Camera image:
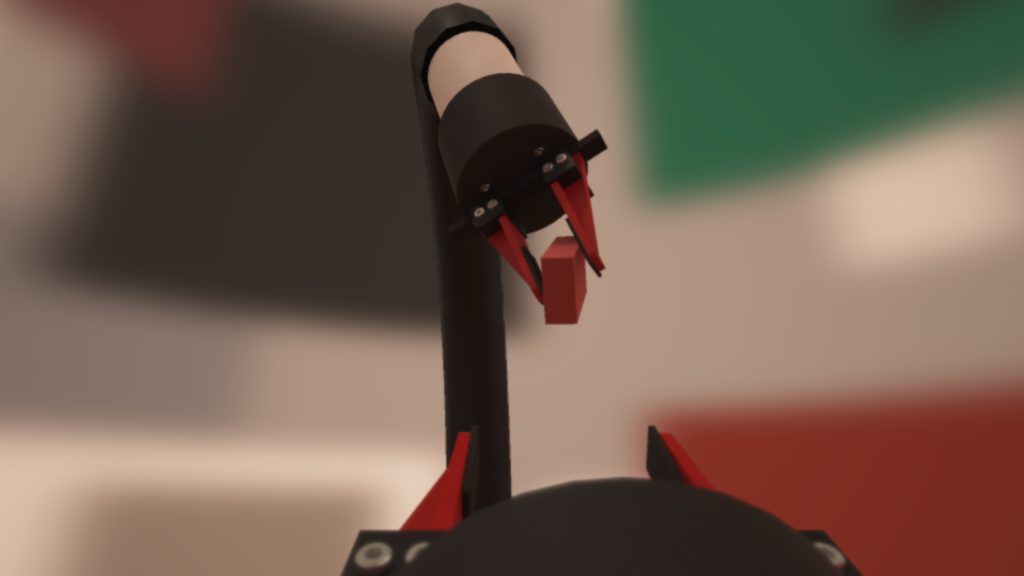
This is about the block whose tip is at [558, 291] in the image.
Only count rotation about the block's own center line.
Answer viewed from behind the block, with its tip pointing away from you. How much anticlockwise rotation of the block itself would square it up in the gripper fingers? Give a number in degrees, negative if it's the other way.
-29
